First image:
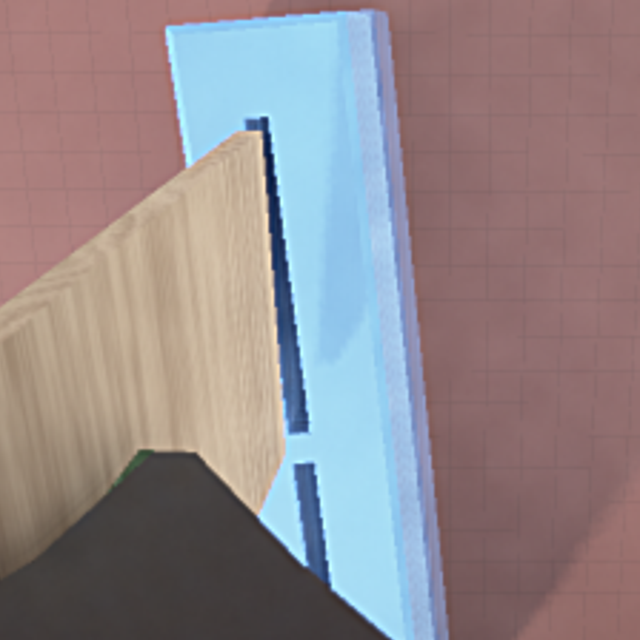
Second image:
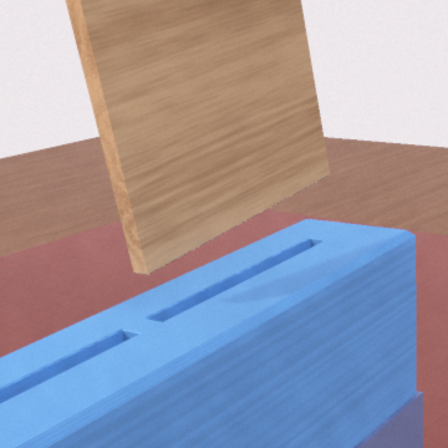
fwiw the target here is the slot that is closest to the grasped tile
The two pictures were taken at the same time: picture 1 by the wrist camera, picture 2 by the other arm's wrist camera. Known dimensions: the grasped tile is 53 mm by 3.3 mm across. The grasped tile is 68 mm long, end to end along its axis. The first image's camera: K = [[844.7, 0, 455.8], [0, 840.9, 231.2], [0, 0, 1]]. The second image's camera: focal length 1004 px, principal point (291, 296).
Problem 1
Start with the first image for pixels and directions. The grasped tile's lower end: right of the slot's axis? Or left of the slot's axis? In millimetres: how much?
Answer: 0.0 mm
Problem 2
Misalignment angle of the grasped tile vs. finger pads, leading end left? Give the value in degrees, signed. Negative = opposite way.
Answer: -4
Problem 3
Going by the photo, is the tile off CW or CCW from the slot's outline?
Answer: It's off 5° CW.
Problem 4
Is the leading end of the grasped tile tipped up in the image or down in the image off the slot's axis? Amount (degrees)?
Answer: Up, 7°
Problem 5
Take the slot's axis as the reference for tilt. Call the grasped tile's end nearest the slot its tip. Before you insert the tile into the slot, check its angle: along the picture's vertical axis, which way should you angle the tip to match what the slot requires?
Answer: Down
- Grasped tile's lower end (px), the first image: (264, 303)
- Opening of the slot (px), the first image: (278, 282)
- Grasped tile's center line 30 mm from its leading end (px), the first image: (190, 413)
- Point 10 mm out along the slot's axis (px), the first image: (265, 301)
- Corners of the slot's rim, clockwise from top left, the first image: (243, 118), (268, 116), (310, 432), (288, 434)
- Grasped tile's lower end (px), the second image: (241, 219)
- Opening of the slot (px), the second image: (245, 274)
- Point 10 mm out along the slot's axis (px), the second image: (241, 223)
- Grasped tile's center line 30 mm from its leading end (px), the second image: (208, 56)
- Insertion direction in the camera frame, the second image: [0.04, 0.94, 0.32]
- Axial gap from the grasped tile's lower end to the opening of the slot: 10.7 mm
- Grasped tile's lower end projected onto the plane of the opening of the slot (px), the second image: (245, 274)
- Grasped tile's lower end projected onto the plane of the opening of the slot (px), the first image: (278, 282)
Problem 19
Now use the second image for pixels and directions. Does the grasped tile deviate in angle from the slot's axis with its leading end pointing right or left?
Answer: Right
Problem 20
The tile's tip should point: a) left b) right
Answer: a
